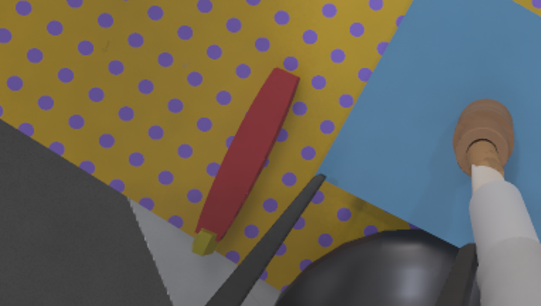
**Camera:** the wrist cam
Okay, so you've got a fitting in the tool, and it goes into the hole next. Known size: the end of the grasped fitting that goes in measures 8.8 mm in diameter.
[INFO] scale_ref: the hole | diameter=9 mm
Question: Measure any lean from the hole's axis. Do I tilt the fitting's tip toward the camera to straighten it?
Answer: No.

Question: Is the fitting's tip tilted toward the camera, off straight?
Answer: Yes.

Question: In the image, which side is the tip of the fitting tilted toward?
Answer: Left

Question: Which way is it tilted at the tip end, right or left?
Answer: left

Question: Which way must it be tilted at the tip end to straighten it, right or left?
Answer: right
